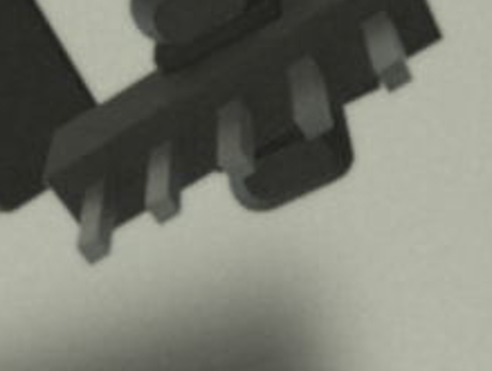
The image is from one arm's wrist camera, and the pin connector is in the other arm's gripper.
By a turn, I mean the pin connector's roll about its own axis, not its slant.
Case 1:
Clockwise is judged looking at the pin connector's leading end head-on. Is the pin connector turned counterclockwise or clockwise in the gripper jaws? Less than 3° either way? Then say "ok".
counterclockwise
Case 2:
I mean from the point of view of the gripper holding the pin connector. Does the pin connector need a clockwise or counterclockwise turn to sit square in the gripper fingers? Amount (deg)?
counterclockwise, 5.3°
